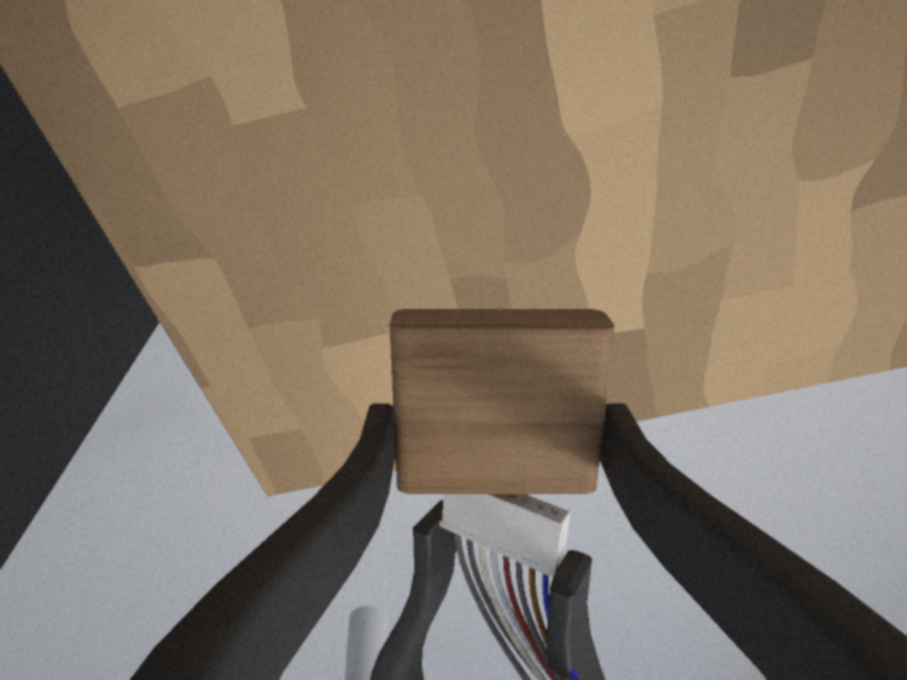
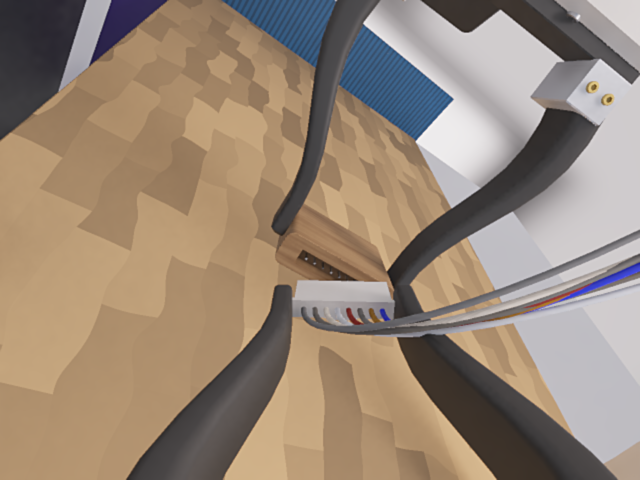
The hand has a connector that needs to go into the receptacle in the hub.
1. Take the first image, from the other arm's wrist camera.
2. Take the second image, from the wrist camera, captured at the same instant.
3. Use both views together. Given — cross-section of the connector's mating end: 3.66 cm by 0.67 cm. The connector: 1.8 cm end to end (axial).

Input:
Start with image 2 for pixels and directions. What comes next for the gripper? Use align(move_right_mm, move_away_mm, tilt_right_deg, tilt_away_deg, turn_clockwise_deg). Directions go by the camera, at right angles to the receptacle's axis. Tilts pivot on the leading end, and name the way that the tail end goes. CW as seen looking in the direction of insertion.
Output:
align(-2.0, -2.5, 2, 3, 31)
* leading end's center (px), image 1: (505,493)
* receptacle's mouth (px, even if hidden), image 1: (495,476)
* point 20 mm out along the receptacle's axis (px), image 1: (493,533)
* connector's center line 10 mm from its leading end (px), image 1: (502,521)
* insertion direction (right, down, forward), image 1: [0.00, -0.93, -0.37]
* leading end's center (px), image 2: (341,288)
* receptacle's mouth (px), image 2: (335,276)
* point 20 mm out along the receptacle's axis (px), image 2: (338,300)
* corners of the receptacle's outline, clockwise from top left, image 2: (302,249), (375,290), (366,302), (293,262)
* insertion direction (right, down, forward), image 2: [-0.02, -0.37, 0.93]
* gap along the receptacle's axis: 6.2 mm
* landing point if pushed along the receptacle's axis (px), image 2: (340,281)
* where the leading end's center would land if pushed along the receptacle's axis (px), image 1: (506,474)
